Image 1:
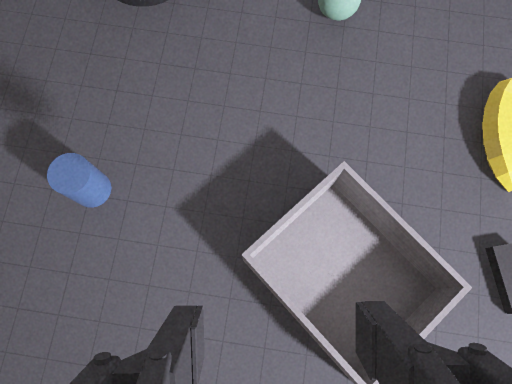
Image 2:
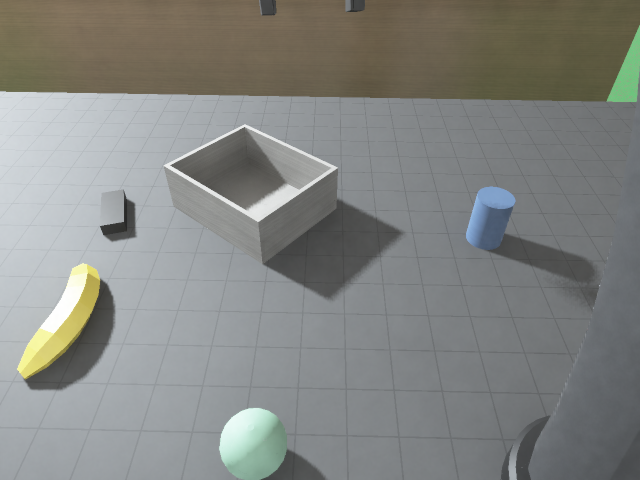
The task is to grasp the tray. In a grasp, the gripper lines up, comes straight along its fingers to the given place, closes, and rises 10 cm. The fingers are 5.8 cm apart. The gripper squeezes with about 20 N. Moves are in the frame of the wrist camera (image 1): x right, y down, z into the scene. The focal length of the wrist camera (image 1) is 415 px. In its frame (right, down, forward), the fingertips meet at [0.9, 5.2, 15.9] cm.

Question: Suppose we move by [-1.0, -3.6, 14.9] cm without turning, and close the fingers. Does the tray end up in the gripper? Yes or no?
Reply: No
